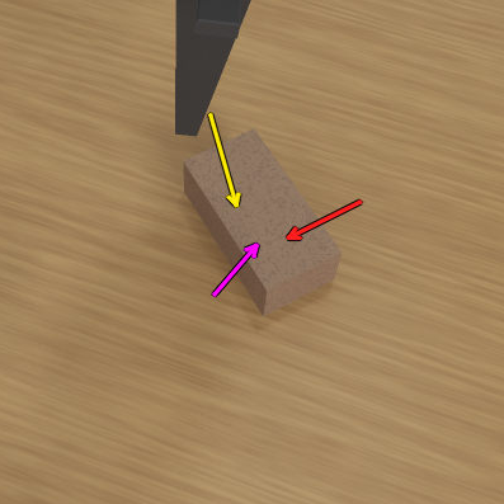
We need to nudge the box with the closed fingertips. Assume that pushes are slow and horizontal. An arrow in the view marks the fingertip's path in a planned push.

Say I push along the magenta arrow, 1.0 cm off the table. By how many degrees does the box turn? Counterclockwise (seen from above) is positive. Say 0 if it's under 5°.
18
